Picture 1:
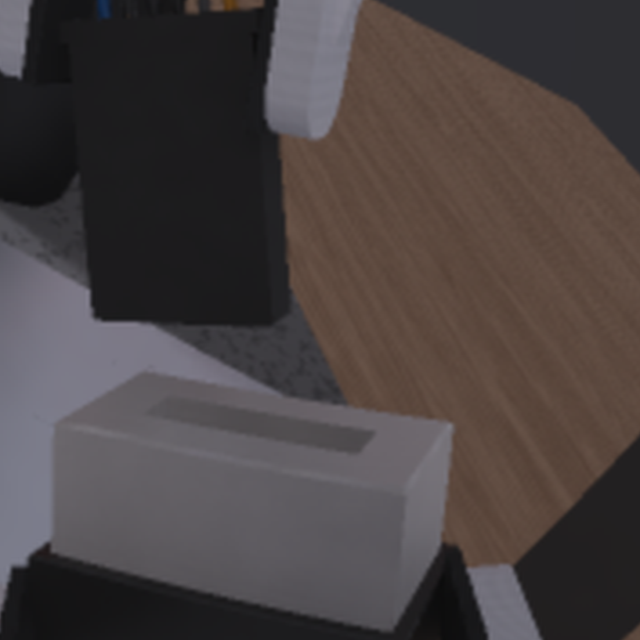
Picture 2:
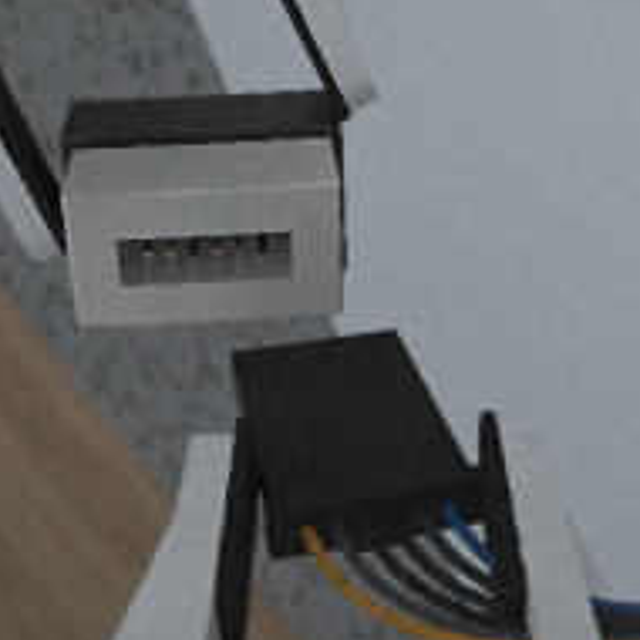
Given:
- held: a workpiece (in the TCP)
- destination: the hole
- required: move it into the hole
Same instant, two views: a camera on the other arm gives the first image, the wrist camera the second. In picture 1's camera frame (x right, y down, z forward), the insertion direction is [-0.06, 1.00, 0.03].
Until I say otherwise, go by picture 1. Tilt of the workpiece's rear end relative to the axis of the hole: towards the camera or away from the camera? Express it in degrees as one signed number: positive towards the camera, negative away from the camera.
-1
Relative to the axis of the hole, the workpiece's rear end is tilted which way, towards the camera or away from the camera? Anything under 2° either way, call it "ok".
ok
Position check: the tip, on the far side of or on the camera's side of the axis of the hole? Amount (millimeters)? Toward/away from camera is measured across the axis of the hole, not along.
Far side, 13.5 mm
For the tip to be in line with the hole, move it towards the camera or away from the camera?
Towards
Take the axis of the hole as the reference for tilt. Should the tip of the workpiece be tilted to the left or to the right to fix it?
The tip should be tilted to the left.
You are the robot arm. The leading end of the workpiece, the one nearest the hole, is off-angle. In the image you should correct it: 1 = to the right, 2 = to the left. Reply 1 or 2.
2
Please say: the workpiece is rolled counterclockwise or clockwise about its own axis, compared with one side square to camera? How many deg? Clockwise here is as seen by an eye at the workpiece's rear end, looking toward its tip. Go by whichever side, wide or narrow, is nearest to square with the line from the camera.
Clockwise, 25°
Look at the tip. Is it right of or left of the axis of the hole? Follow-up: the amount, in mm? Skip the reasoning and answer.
Left, 6.5 mm
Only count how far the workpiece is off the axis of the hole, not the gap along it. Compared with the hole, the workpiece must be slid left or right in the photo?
Right
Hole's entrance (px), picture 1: [259, 424]
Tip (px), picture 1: [190, 318]
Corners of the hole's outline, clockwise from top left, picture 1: [141, 414], [170, 395], [377, 431], [358, 454]
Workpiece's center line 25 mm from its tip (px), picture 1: [169, 48]
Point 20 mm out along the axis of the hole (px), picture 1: [274, 188]
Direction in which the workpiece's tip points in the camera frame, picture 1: [0.07, 1.00, 0.01]
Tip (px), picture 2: [314, 358]
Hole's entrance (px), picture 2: [205, 259]
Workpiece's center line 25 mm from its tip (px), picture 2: [370, 499]
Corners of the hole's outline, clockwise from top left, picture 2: [115, 239], [291, 231], [293, 277], [121, 286]
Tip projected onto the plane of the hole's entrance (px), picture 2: [310, 333]
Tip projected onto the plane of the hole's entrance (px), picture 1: [188, 370]
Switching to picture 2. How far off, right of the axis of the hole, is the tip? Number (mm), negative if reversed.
11.0
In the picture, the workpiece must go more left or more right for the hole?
More left
